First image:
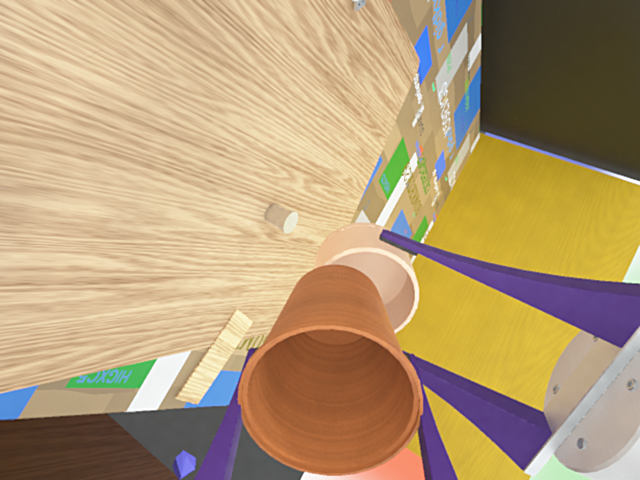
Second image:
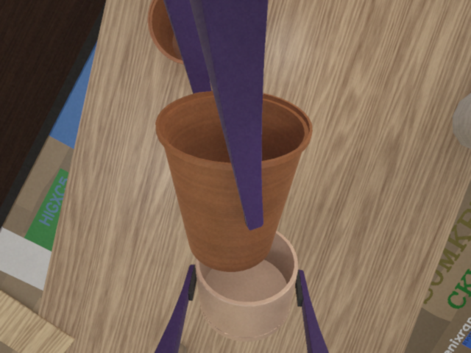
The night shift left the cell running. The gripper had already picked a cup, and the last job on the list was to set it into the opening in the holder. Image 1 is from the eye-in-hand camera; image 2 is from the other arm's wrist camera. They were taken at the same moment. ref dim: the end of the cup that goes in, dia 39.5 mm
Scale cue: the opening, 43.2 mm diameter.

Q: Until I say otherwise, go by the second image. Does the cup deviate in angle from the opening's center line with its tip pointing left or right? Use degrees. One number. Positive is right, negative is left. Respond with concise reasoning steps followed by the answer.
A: Tip at x=230, y=237
30 mm back along its center line: x=232, y=189
If it were straight, that would be at x=230, y=190
The difference has a component of 2.0 px right
At about 2.37 px/mm, that's 2.0 / 2.37 = 0.8 mm
Its tail end leans asin(0.8 / 30) = 2° that way, so its tip points left
Answer: -2
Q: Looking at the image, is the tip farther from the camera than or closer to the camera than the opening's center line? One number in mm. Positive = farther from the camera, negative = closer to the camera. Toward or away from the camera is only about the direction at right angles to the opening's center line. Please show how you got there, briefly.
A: The second image: tip at x=230, y=237, opening at x=246, y=258
The first image: tip at x=335, y=306, opening at x=364, y=297
Let g be the gap along the axis, d the offset away from the second image's camera, and s the offset to the right in the second image
s ≈ -7.7 mm
In the second image it looks 9.4 mm out along the axis: 0.61 g + 0.79 d + 0.03 s = 9.4
In the first image it looks 3.0 mm out along the axis: 0.5 g - 0.38 d - 0.78 s = 3.0
Solving: g = 2.1 mm, d = 10.6 mm
Answer: 10.6
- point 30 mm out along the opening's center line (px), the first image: x=368, y=337
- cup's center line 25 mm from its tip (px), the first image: x=333, y=338
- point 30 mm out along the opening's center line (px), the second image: x=248, y=211
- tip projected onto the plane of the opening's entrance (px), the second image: x=230, y=240
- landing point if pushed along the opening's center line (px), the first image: x=335, y=303
